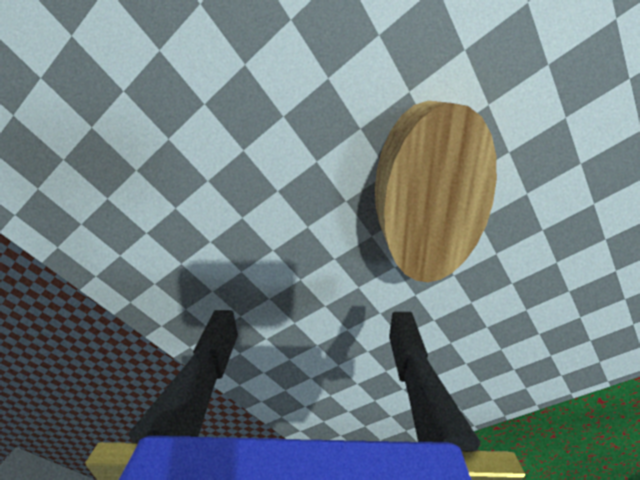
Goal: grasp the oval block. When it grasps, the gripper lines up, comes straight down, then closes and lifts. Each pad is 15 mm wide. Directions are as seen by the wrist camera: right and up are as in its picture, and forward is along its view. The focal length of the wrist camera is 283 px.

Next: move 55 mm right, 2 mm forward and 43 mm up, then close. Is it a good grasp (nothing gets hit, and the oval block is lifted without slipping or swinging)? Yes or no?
Yes

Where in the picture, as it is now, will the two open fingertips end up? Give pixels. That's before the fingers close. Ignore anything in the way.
(348, 236) and (502, 236)

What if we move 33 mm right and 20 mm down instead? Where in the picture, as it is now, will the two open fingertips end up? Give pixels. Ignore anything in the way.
(303, 364) and (458, 366)

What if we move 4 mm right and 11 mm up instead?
(244, 300) and (398, 302)

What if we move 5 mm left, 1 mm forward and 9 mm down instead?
(226, 341) and (379, 343)

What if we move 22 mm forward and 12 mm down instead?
(248, 333) and (381, 334)
